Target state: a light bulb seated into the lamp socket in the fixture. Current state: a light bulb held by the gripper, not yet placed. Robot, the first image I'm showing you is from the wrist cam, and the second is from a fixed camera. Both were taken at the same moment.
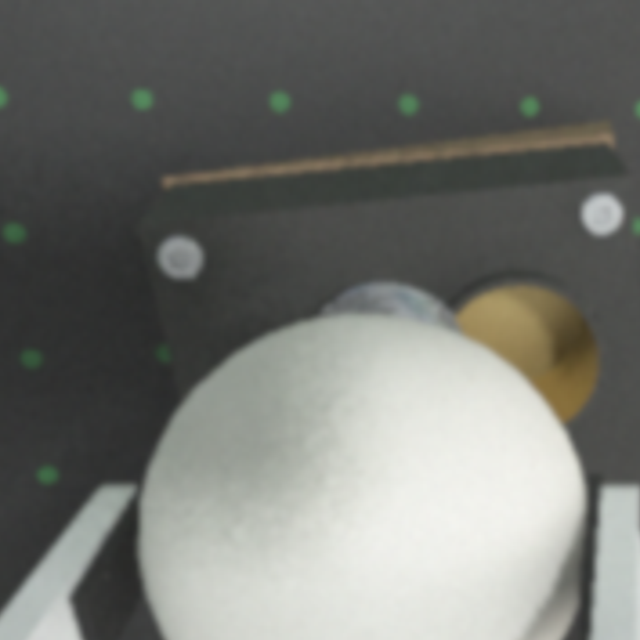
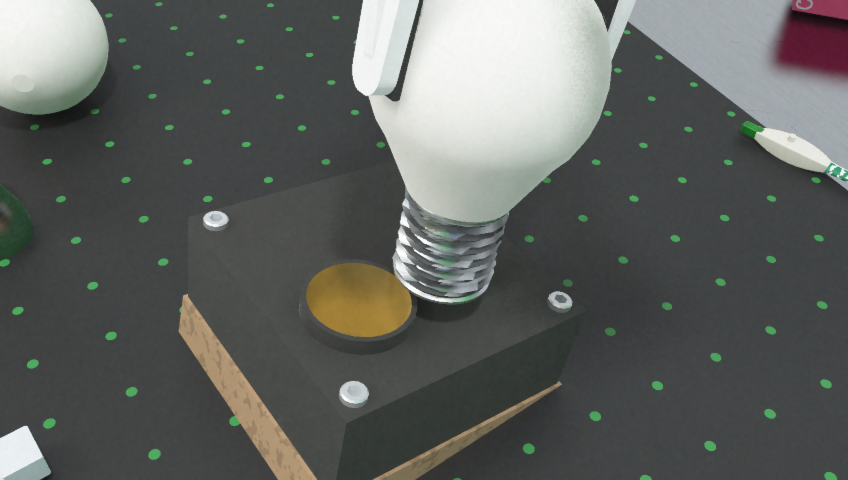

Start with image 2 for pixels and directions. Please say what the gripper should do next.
Tilt the light bulb's rear end 2° toward the viewer, pivoting on its leading end. Move the light bulb 0.0188 m to the left and 0.0105 m toward the viewer. Then slide it straight in.

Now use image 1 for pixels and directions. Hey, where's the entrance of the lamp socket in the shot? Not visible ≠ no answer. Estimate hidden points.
[520, 363]

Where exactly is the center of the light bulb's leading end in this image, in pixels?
[388, 355]

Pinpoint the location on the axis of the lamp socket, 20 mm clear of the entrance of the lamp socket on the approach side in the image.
[529, 407]

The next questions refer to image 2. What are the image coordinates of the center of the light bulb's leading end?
[441, 273]

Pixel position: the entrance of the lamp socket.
[359, 298]

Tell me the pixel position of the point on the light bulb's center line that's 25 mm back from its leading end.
[459, 193]

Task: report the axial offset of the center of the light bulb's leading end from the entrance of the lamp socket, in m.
0.0044

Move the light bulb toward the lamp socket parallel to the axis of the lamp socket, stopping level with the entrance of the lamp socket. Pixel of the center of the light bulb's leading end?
[437, 286]

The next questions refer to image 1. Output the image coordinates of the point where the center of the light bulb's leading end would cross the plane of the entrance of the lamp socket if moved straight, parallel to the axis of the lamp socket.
[388, 346]
